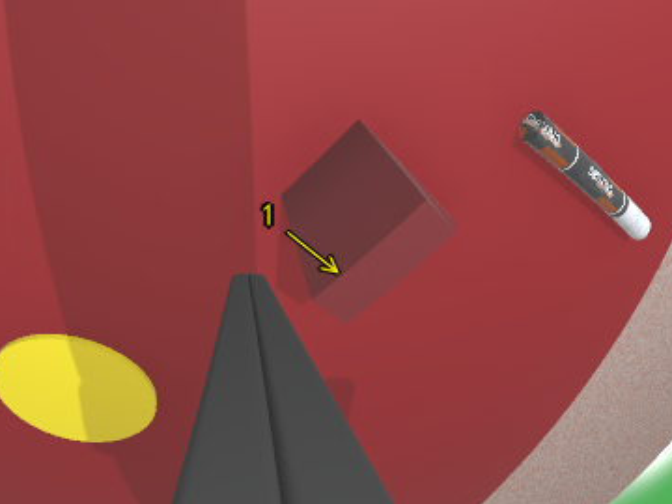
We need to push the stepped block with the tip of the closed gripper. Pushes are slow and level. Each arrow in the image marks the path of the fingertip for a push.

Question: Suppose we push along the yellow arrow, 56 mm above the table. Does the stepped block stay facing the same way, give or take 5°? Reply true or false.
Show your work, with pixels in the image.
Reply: The push goes from [287, 232] to [337, 271].
In the image, it goes mostly right.
The center of mass is at [367, 215]. Projected to the push's height, it's at [392, 260].
The push's line passes below the center of mass.
Pushing right, below the center of mass, turns it counterclockwise.
Answer: false
